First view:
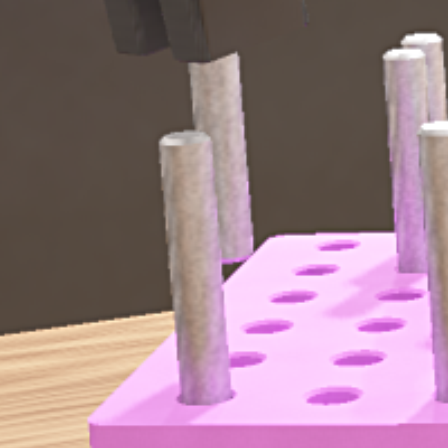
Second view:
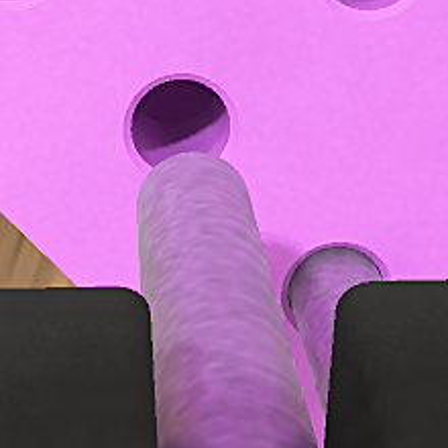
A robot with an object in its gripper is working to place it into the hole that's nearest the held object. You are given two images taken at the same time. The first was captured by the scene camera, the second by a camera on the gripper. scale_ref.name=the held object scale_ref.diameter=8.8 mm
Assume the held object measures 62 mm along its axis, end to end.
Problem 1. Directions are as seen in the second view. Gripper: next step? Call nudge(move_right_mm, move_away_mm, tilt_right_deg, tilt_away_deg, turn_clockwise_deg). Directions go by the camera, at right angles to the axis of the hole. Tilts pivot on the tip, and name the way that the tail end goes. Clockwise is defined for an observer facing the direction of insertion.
nudge(0.0, 0.0, 0, 0, 0)
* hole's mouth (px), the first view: (238, 359)
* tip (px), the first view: (229, 258)
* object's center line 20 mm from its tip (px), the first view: (220, 149)
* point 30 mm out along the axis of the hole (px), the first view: (224, 196)
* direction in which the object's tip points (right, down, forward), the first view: [0.08, 0.99, 0.11]
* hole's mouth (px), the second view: (180, 130)
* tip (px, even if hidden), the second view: (192, 201)
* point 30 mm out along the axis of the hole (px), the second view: (201, 257)
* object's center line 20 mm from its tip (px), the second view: (209, 308)
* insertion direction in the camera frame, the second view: [0.02, -0.41, 0.91]
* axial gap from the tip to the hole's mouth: 18.7 mm
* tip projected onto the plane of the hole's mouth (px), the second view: (180, 130)
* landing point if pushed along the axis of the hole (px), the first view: (238, 359)

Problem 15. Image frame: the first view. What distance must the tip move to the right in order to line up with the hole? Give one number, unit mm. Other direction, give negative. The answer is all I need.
0.0
